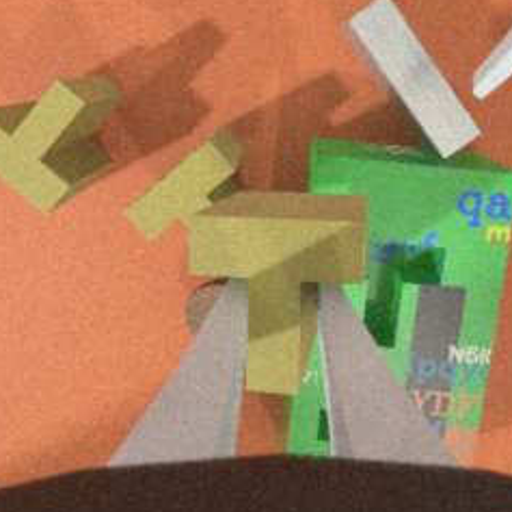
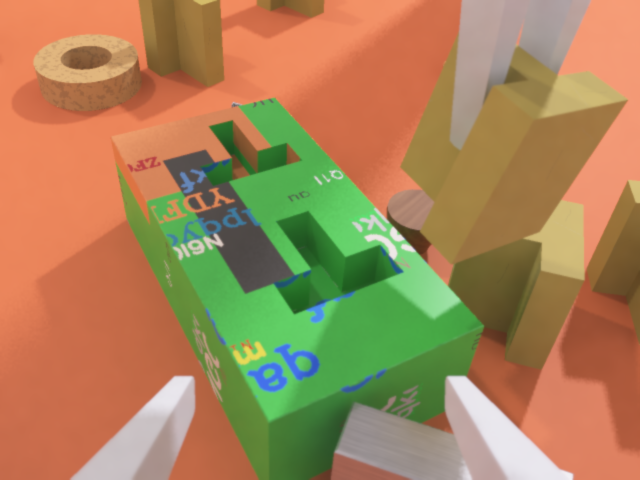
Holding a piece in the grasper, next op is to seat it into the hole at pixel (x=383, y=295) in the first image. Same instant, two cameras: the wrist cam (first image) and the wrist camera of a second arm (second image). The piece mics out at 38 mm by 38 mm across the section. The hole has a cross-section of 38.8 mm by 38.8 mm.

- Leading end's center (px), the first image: (302,256)
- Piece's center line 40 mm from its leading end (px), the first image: (278,297)
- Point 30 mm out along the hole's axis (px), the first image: (402,339)
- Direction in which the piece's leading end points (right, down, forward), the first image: [0.17, -0.05, 0.98]
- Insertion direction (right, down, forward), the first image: [0.00, -0.16, 0.99]
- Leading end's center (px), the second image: (453,203)
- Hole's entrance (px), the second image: (320,252)
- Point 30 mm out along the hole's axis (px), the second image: (325,177)
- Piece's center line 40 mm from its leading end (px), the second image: (515,86)
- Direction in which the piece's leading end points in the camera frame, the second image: [-0.26, 0.70, 0.66]
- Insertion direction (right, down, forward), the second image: [-0.05, 0.73, 0.68]
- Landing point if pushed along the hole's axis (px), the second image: (439,262)
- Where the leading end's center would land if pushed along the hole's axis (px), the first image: (300,230)
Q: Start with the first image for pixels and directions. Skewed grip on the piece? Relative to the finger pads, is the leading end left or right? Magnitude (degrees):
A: Right, 10°
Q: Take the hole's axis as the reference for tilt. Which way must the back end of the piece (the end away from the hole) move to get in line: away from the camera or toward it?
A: Away from the camera
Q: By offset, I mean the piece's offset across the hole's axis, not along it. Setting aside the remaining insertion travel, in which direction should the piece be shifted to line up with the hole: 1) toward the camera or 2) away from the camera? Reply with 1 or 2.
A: 2
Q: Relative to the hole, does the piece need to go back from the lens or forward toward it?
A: Back from the lens, 31.2 mm.
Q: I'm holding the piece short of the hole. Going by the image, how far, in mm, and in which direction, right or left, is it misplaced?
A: 21.7 mm, left
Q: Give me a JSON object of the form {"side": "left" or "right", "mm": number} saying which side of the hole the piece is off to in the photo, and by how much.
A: {"side": "left", "mm": 21.7}
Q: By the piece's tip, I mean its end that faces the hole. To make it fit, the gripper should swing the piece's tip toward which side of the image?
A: Left
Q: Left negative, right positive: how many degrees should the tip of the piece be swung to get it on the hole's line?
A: -7°
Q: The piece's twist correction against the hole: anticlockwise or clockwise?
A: The twist correction is clockwise.
